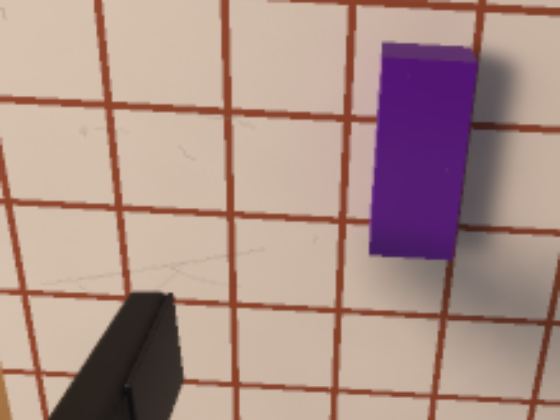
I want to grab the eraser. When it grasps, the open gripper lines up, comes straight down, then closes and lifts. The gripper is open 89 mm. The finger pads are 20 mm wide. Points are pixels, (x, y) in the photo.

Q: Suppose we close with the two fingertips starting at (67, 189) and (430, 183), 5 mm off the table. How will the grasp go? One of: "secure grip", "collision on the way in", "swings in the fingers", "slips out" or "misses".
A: collision on the way in
